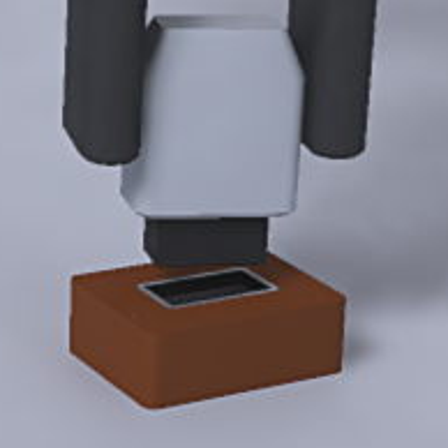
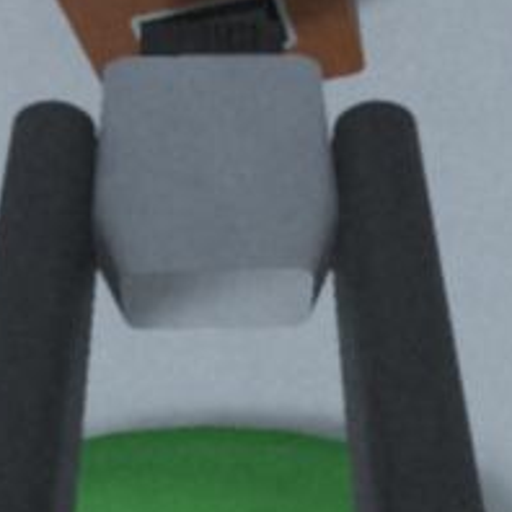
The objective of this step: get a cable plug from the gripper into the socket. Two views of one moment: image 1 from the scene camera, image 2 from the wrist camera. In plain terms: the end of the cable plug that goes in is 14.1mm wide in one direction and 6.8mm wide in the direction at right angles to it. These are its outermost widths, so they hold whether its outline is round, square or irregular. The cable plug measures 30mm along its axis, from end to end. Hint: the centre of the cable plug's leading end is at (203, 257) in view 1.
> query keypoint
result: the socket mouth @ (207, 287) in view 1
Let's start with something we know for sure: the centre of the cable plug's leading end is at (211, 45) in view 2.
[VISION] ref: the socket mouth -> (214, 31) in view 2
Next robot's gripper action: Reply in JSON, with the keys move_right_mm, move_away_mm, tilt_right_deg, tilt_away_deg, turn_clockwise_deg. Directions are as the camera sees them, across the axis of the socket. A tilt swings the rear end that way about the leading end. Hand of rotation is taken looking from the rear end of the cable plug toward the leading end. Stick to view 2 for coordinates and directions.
{"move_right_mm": 0.3, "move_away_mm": 1.4, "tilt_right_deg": -1, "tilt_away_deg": 1, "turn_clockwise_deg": -17}

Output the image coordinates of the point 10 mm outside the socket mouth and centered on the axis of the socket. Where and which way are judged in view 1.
(211, 211)

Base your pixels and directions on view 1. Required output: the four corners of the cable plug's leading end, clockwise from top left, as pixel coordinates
(142, 249), (251, 247), (266, 265), (155, 267)

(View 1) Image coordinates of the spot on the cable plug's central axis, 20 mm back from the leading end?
(213, 102)

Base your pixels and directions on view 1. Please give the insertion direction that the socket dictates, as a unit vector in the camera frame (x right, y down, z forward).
[-0.03, 0.96, 0.26]

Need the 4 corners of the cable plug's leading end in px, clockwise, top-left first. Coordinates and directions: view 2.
(140, 21), (281, 19), (279, 68), (143, 70)

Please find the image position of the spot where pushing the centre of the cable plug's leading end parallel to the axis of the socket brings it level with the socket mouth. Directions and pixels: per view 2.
(211, 21)

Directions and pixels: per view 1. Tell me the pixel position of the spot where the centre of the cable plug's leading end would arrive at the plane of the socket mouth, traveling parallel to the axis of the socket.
(202, 283)
